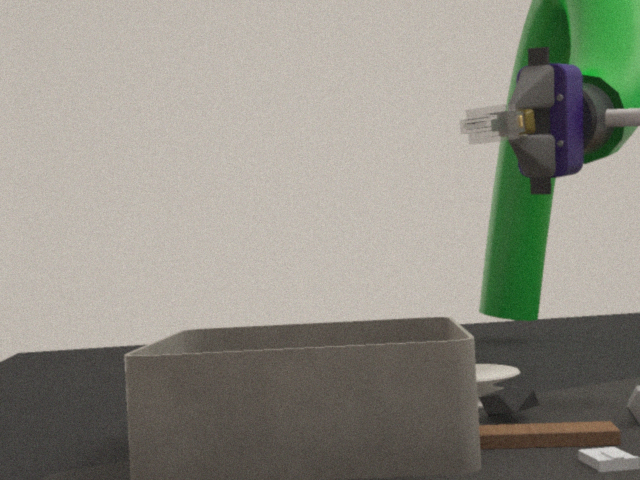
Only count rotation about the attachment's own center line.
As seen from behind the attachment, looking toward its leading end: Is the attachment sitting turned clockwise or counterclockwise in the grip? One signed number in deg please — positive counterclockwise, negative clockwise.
-5.0
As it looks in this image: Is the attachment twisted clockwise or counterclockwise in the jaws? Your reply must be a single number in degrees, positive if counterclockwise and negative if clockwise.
+5.0
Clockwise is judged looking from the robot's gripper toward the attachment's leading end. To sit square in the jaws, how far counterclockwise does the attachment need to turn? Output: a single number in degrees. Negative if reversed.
+5.0
